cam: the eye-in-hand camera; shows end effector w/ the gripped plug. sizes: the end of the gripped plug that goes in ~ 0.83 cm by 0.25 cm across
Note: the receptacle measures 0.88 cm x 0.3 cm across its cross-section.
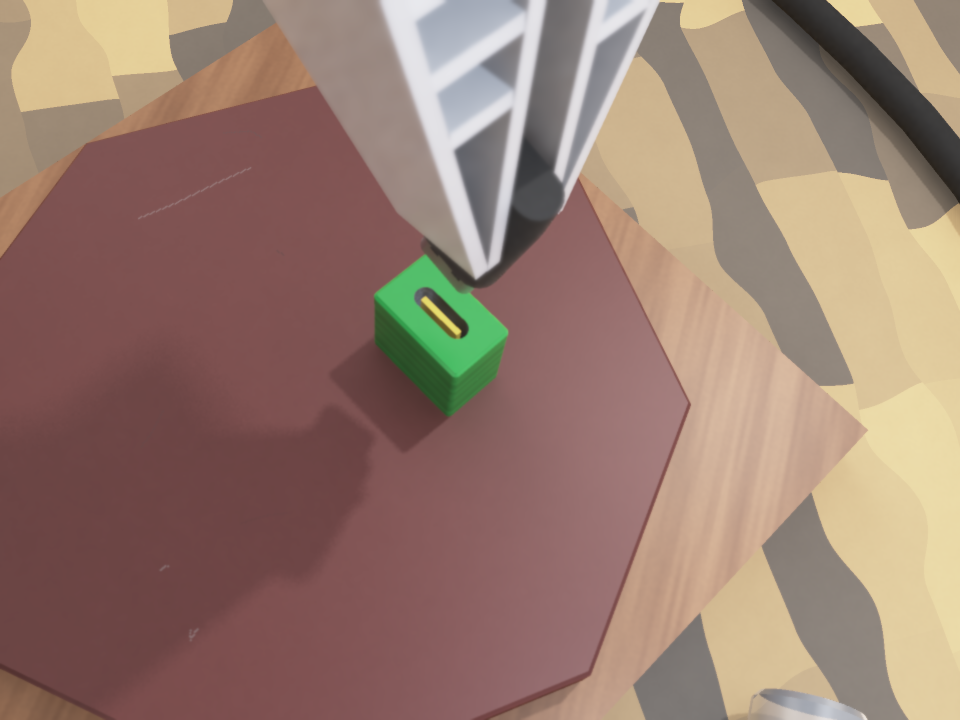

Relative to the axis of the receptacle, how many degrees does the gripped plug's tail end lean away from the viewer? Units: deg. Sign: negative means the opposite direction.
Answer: -11

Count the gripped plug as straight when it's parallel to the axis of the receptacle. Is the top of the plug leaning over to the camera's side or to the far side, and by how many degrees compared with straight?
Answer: To the camera's side, 11 degrees.

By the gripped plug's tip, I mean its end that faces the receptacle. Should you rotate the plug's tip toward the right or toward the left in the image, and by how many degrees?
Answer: Toward the right, 11°

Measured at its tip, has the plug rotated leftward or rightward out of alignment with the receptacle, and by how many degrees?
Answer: Leftward, 11°
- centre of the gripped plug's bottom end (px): (447, 264)
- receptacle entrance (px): (441, 312)
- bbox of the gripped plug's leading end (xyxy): [420, 235, 473, 294]
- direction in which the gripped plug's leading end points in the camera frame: [-0.25, 0.19, 0.95]
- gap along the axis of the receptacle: 12 mm
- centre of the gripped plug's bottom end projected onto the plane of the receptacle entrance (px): (441, 312)
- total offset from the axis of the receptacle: 0 mm
